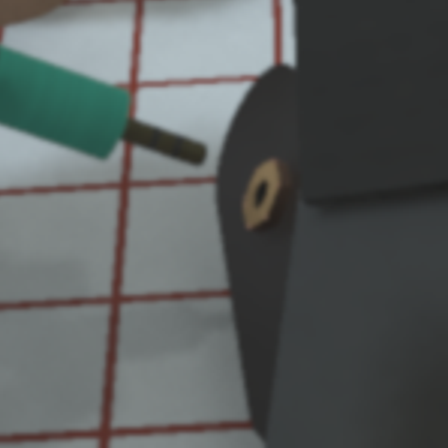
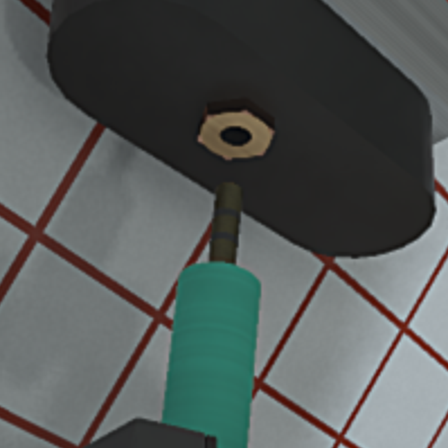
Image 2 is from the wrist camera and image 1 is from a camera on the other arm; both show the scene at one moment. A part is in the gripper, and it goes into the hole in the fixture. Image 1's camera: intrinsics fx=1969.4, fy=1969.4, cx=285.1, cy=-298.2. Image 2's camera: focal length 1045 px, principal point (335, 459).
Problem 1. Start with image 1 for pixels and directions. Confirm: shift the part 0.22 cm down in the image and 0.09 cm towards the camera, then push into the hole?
Not yet. Tilt the part's tail end 3° towards the camera, pivoting on its tip. Then make that move, and guide it straight in.
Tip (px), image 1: (204, 156)
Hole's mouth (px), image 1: (261, 193)
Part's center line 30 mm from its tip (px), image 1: (8, 87)
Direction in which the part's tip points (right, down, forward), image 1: [0.88, 0.38, 0.29]
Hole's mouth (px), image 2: (235, 135)
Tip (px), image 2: (229, 187)
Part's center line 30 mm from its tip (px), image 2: (207, 403)
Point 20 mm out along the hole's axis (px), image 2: (231, 267)
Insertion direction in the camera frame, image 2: [-0.01, -0.94, 0.35]
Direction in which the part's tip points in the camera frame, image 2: [0.05, -0.93, 0.36]
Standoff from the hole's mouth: 0.98 cm
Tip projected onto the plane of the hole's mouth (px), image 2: (231, 124)
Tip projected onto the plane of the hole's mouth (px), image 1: (263, 178)
